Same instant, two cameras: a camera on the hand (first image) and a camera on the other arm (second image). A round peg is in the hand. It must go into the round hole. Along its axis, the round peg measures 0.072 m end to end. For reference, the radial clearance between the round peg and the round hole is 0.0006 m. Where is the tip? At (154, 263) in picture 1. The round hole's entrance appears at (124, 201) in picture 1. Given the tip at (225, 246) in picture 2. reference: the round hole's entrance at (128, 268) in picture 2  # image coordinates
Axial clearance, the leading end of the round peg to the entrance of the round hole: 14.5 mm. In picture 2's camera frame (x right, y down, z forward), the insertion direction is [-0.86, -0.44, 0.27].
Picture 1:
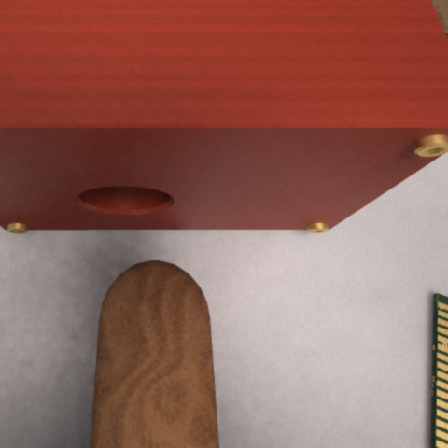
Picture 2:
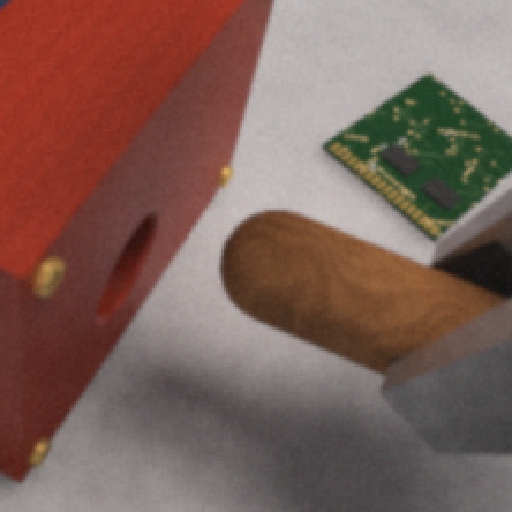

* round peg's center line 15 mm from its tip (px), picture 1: (154, 355)
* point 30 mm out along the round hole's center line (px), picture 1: (119, 358)
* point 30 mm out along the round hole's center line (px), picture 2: (277, 343)
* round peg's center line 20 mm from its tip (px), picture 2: (332, 290)
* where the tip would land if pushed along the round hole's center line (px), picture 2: (152, 210)
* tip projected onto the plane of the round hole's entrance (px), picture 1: (154, 188)

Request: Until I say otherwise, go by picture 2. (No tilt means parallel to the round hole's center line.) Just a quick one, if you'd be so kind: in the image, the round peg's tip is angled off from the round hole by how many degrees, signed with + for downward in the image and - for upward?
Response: +4°

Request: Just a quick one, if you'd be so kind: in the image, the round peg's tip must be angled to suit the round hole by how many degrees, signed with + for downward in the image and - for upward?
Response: -4°

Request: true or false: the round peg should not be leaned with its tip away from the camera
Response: true

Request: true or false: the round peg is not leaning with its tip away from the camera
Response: false

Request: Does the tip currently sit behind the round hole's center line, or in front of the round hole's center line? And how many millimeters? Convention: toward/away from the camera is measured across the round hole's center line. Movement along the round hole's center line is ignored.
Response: 3.6 mm in front

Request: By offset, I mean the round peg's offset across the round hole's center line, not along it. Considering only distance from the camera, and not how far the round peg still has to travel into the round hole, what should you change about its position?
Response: Move it farther from the camera

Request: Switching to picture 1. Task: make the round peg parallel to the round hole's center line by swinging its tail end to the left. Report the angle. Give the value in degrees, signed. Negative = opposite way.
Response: 0
